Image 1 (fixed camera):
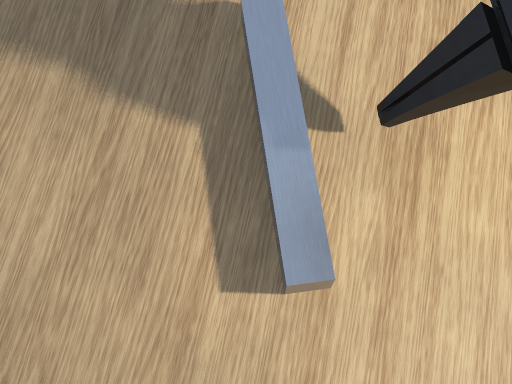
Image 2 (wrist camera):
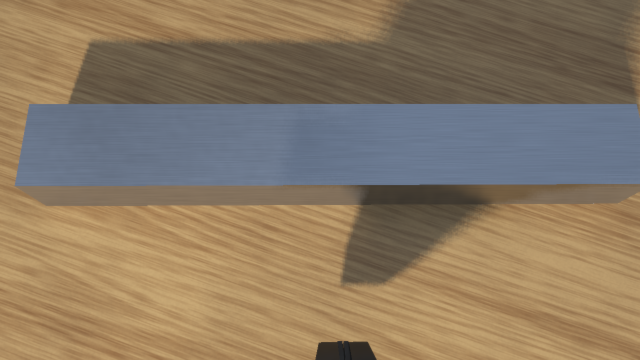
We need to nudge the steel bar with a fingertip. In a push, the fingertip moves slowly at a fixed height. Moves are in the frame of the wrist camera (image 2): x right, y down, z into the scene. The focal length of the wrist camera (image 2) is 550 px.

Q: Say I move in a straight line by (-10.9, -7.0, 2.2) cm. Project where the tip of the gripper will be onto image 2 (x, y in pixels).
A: (5, 113)

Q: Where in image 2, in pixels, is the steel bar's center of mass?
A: (336, 155)

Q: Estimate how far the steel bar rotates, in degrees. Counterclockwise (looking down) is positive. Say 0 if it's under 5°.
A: -11

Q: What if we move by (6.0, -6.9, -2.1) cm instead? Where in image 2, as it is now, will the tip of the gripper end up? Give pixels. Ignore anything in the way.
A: (587, 97)

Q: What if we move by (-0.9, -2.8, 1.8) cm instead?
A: (312, 245)
